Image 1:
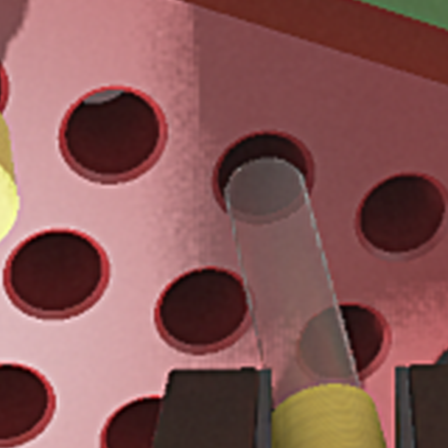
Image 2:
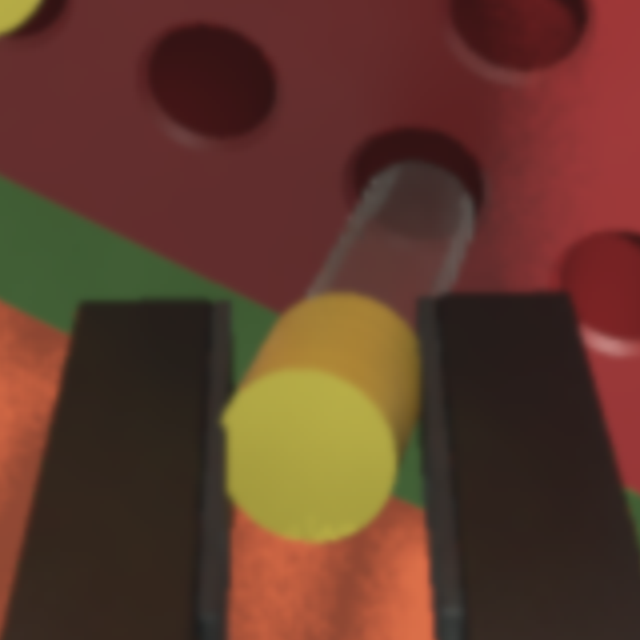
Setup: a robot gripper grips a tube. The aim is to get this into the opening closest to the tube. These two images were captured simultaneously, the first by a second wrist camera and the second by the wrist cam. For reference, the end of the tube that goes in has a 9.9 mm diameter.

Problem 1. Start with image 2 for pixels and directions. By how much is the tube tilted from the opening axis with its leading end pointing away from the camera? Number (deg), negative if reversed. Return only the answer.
16
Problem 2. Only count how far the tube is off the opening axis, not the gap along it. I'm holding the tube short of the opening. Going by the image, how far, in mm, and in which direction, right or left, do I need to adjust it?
1 mm, left
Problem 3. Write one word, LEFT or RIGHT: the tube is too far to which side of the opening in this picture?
RIGHT
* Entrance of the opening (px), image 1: (264, 178)
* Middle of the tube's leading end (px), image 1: (263, 184)
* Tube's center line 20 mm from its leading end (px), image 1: (293, 305)
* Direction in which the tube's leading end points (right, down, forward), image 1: [-0.20, -0.64, 0.74]
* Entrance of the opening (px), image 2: (416, 190)
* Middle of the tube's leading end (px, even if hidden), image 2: (418, 214)
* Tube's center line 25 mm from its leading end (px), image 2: (370, 317)
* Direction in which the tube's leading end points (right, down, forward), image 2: [0.18, -0.16, 0.97]
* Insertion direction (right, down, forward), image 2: [0.21, -0.43, 0.88]
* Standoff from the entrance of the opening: 3 mm
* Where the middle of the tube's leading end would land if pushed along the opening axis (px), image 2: (423, 196)
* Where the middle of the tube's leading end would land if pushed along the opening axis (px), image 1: (259, 174)
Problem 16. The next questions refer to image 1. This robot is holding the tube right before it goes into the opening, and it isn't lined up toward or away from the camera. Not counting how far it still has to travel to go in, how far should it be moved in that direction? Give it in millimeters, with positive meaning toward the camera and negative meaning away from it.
-1 mm
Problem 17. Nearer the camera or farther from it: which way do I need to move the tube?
Farther from it.
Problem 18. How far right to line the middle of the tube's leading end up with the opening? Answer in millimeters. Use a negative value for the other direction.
0
